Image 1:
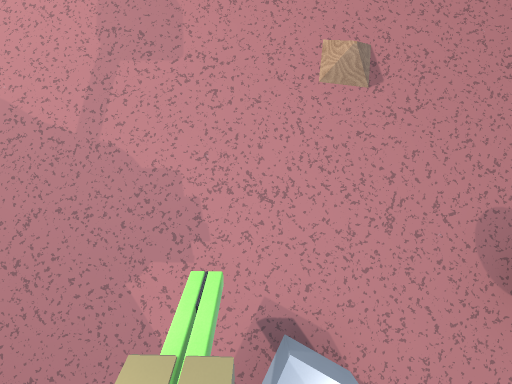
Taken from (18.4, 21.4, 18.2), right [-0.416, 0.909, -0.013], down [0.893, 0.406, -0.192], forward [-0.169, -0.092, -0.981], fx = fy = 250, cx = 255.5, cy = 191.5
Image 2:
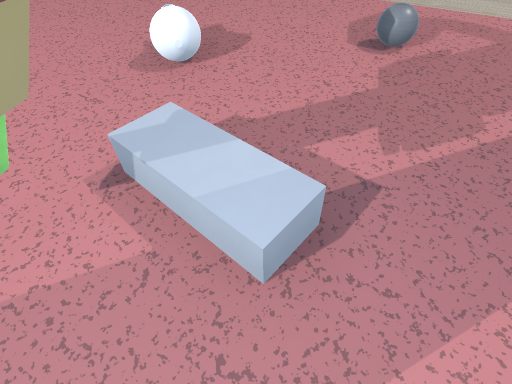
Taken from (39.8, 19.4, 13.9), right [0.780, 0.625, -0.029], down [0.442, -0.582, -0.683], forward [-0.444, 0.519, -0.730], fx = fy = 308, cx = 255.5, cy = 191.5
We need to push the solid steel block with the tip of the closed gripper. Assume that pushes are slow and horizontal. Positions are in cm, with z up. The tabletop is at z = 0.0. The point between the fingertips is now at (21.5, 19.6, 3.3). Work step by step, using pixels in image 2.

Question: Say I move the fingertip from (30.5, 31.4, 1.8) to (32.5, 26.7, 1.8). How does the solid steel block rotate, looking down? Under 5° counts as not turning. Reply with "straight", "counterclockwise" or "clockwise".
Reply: Center of mass: (209, 177)
Path: (265, 146) to (240, 207)
Looking along the push, its line passes 2.5 cm left of the center of mass.
Pushing on the left turns it clockwise.
Answer: clockwise
